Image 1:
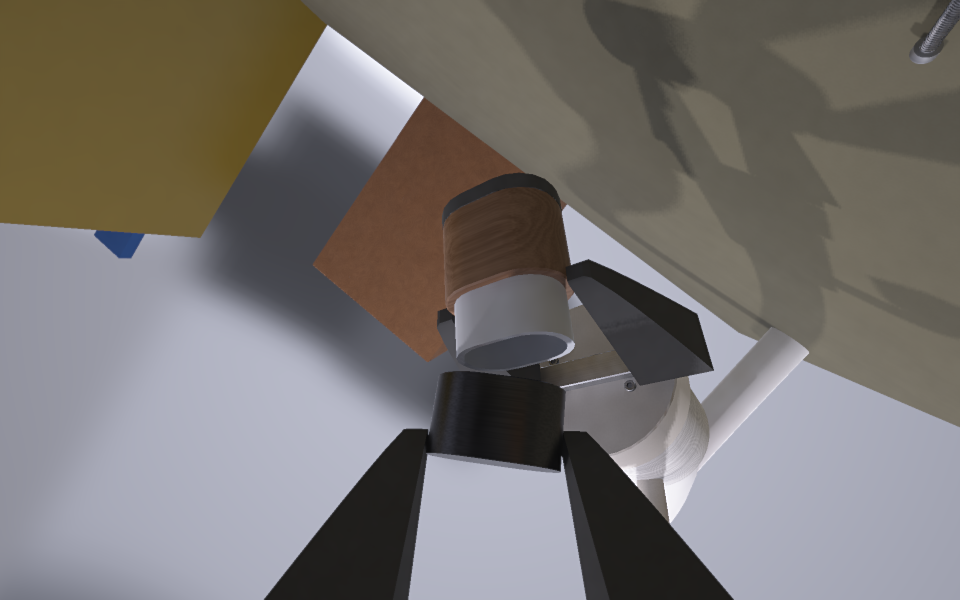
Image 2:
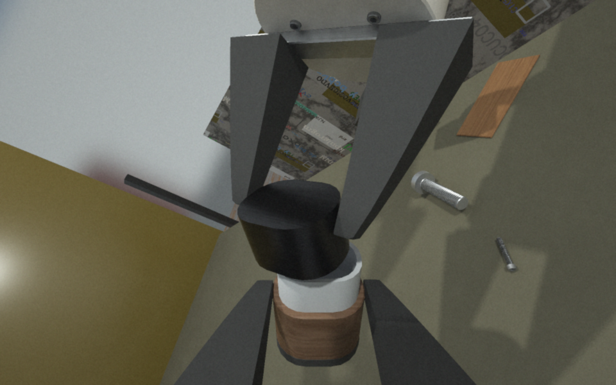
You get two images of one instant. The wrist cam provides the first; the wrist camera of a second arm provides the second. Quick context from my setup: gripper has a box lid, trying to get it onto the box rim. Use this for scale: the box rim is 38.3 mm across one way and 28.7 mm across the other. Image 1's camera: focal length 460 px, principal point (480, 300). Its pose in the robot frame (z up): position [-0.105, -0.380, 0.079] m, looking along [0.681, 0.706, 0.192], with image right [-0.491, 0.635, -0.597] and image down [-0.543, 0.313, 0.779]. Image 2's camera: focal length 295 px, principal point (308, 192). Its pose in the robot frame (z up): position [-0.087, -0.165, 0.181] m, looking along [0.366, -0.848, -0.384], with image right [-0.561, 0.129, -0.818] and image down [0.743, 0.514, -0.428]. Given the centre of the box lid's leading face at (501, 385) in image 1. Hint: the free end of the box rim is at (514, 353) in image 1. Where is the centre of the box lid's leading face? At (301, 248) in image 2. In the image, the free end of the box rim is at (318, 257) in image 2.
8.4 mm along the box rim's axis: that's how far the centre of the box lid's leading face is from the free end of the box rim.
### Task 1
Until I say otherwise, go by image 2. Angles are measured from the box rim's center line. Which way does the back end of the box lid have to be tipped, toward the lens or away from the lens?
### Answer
Toward the lens

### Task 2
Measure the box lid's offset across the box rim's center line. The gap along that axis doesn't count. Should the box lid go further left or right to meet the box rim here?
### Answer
right

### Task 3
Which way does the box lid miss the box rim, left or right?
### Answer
left

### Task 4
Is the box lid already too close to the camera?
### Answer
Yes

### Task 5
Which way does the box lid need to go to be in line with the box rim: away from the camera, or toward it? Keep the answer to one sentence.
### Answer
It needs to go away from the camera.

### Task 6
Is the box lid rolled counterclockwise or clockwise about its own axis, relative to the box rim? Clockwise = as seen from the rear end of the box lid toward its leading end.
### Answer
Clockwise

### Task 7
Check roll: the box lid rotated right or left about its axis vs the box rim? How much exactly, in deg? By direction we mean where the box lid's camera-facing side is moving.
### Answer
33° left

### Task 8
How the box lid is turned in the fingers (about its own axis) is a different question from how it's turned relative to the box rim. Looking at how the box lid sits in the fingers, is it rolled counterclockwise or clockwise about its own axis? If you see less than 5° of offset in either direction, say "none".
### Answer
none
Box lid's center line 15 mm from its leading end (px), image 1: (496, 432)
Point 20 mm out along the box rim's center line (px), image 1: (521, 415)
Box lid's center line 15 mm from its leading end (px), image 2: (292, 220)
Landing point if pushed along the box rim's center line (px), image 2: (301, 262)
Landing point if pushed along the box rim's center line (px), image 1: (499, 361)

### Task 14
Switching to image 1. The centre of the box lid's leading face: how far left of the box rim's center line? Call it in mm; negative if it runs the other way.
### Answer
5.4

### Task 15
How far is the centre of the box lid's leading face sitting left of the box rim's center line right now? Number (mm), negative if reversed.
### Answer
5.4

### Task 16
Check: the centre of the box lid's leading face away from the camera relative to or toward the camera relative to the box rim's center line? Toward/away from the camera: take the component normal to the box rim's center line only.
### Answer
Away

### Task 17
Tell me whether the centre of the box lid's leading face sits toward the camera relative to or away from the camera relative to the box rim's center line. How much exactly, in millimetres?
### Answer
6.5 mm away
